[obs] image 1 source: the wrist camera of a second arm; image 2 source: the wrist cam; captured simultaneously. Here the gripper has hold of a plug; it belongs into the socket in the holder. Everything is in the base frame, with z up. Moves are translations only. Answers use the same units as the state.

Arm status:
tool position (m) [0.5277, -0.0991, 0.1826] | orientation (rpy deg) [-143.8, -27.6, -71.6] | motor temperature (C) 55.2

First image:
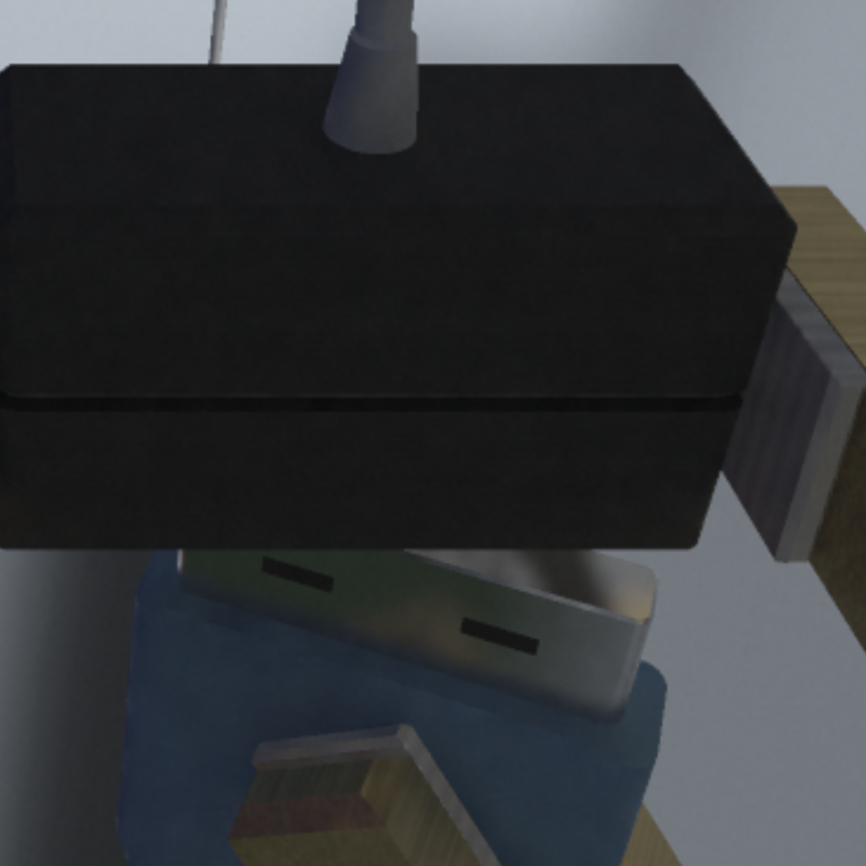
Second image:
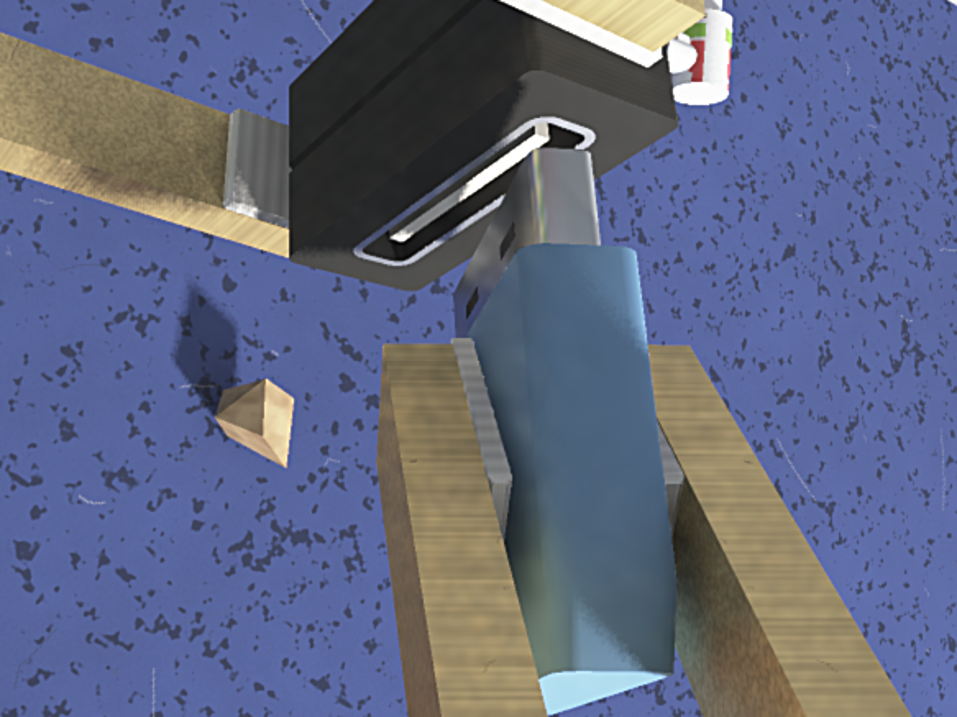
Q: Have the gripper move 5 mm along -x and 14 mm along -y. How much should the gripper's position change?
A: [-0.0050, -0.0140, 0.0000]
